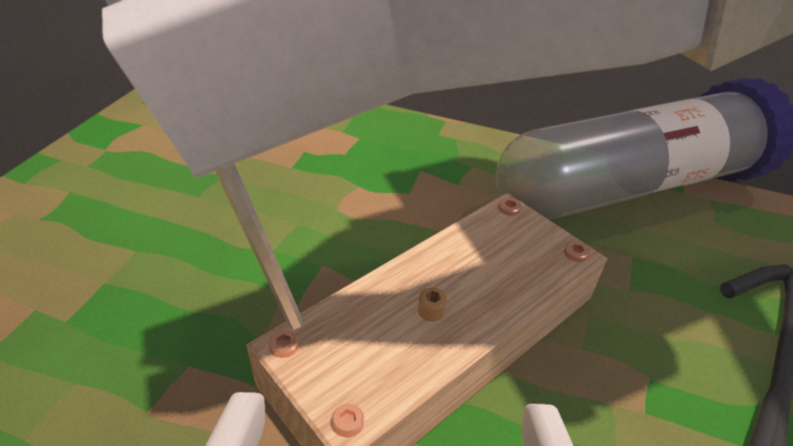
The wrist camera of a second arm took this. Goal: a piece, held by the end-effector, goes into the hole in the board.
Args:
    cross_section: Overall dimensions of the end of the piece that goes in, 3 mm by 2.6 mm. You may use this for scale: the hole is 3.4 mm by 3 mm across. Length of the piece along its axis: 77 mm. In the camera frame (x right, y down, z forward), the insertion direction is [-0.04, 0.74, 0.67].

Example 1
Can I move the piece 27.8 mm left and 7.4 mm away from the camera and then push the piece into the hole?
No. That move goes the wrong way. Swing the piece's tail end 10.2° right and 3.0° away from the camera, pivoting on its tip. Roll it 19.0° counterclockwise, as seen from its tail end. Shift the piece 27.8 mm right and 7.4 mm away from the camera. Then guide it straight in.
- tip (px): (296, 323)
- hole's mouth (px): (433, 296)
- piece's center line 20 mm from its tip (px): (265, 257)
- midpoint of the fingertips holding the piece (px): (149, 74)
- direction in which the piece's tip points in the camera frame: [0.13, 0.70, 0.70]
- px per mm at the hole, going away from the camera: 3.7
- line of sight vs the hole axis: 41.0°
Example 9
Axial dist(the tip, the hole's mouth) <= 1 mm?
yes
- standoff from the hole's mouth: 0.4 mm
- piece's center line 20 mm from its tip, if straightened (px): (287, 251)
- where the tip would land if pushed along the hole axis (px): (296, 324)
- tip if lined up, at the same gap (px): (433, 295)
